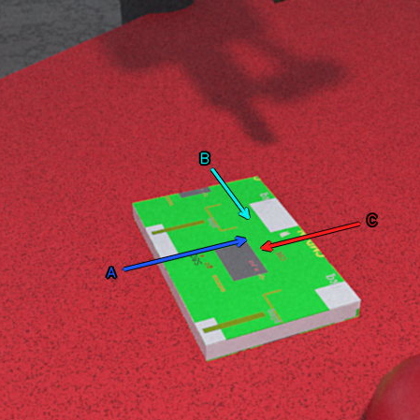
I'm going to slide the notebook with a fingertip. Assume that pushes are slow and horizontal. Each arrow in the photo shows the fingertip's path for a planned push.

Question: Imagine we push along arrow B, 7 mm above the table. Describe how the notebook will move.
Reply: It slides, and turns clockwise by about 10° (seen from above).
